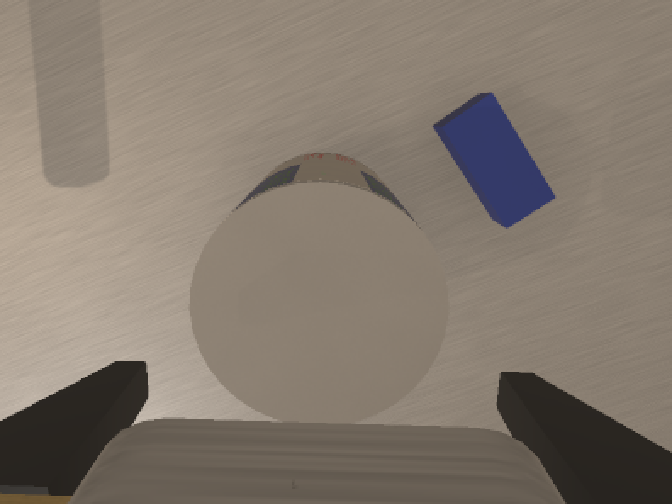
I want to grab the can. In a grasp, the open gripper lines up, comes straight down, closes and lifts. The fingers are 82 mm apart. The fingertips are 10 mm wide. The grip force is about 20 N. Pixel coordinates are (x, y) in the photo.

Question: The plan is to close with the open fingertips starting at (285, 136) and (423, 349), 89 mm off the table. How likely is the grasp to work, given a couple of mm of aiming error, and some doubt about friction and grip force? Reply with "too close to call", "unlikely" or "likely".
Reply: too close to call
